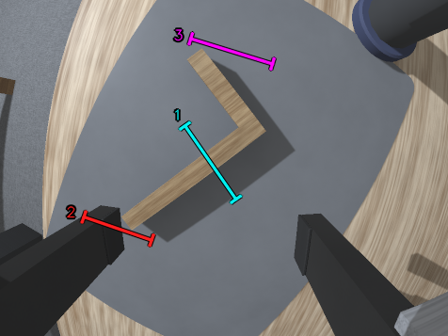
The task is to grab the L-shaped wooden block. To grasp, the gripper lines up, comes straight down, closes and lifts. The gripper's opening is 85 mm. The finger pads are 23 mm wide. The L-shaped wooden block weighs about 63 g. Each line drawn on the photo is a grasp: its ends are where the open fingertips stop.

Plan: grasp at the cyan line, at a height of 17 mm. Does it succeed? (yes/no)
yes
